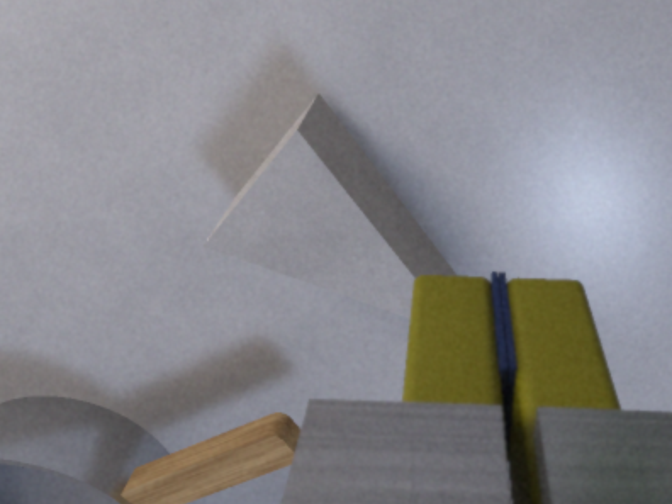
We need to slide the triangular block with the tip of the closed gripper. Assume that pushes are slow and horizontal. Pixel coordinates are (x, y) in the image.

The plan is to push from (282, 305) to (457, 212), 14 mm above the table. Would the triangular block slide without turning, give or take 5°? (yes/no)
no
